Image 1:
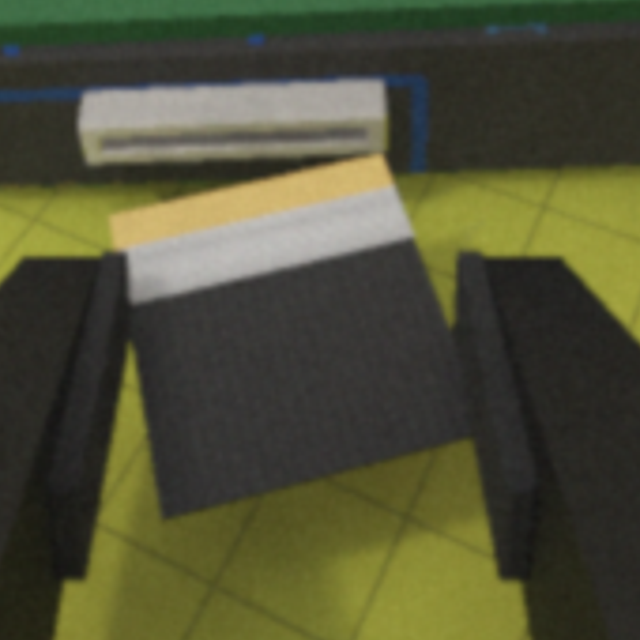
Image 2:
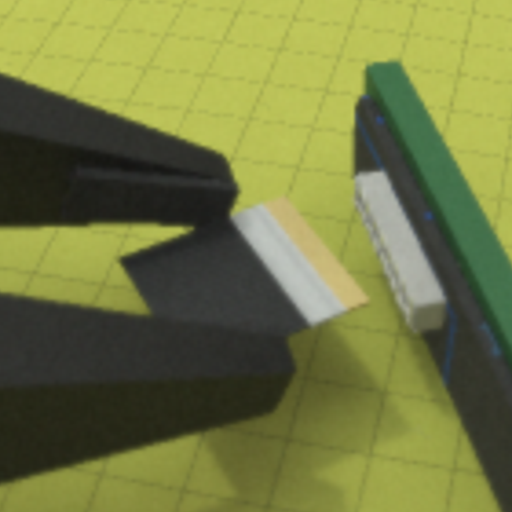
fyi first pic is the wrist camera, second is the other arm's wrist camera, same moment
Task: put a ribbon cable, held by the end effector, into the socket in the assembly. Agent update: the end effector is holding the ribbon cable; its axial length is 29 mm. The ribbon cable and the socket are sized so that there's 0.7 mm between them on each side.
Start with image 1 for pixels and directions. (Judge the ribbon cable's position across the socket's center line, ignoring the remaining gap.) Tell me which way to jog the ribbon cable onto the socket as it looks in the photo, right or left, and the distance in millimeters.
Left, 2 millimeters

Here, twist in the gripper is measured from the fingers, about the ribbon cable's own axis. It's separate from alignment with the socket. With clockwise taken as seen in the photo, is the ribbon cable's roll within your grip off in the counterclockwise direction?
Yes

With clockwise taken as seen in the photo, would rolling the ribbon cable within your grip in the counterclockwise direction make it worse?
Yes

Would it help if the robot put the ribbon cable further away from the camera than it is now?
Yes

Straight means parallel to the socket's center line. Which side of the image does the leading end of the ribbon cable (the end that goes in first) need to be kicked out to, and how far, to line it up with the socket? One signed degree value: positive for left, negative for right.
-14°

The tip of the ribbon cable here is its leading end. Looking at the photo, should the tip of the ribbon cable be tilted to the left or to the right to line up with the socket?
To the right.
